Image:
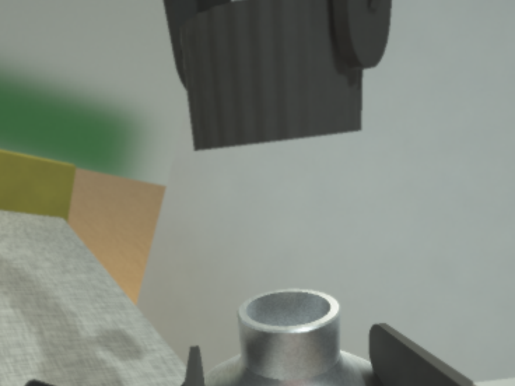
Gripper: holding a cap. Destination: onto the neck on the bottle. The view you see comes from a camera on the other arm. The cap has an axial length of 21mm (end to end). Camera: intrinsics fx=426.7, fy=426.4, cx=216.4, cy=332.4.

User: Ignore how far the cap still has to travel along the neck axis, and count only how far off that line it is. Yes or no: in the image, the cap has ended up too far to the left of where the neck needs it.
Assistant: Yes
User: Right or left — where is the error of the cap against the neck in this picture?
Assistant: Left
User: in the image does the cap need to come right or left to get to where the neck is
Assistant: right
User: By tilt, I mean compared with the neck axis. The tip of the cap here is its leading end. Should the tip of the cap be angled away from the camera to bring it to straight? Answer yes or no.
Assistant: yes
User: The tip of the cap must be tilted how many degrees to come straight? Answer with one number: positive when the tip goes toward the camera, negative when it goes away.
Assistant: -3°
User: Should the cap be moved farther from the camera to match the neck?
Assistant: Yes
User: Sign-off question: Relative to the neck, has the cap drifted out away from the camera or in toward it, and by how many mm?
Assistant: In toward the camera, 7.3 mm
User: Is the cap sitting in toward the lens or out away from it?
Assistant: in
